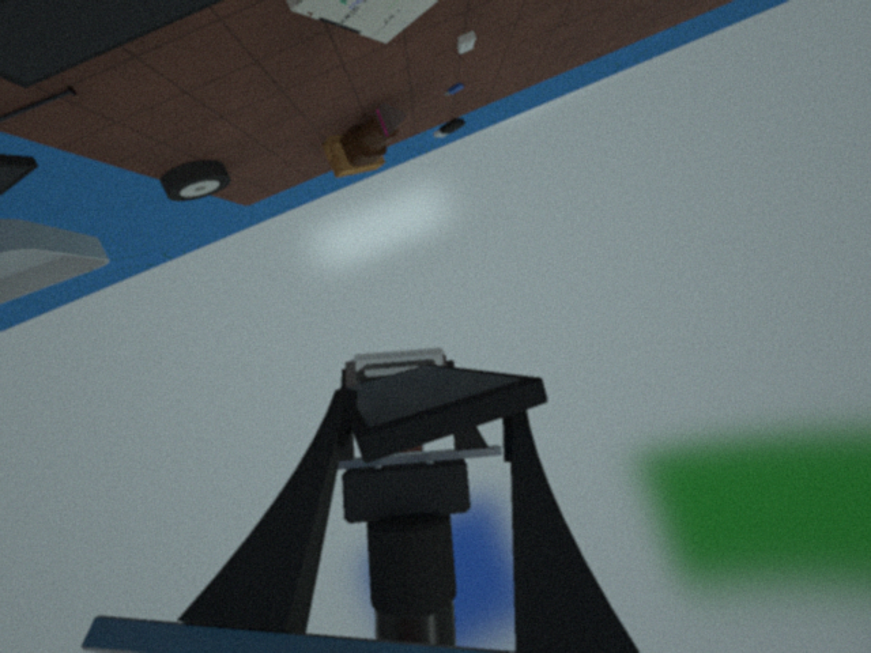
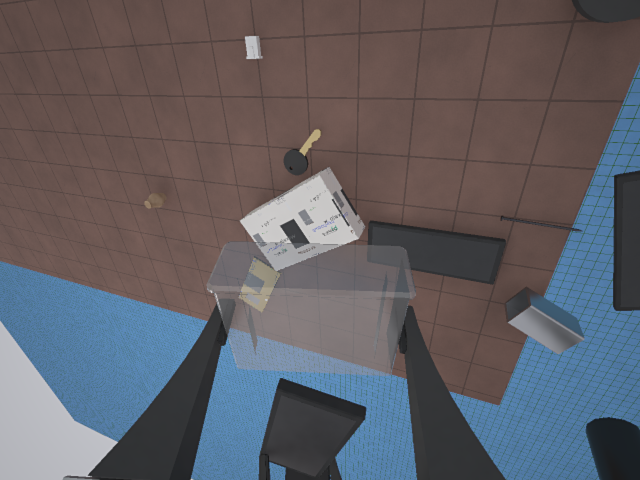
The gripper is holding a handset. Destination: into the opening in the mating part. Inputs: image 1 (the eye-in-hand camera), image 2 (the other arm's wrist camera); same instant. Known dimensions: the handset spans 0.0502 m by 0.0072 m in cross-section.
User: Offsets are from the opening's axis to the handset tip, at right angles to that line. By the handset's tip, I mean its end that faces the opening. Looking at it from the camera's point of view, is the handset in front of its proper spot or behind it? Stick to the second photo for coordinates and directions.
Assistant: behind
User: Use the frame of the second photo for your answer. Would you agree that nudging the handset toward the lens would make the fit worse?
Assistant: No
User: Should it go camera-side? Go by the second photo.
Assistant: Yes.
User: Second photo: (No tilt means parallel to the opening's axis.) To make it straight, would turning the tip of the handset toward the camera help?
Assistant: No
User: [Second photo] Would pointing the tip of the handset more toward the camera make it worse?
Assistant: Yes
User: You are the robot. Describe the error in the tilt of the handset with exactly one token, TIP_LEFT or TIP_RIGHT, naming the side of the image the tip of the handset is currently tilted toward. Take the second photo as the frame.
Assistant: TIP_RIGHT
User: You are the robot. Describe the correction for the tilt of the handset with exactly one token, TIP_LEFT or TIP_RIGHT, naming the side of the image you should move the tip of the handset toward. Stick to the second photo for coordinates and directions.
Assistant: TIP_LEFT
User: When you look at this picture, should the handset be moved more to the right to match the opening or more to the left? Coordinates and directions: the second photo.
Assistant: left
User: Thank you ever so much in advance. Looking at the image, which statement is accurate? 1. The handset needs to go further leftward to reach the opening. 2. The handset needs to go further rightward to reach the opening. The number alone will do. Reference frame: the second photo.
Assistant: 1
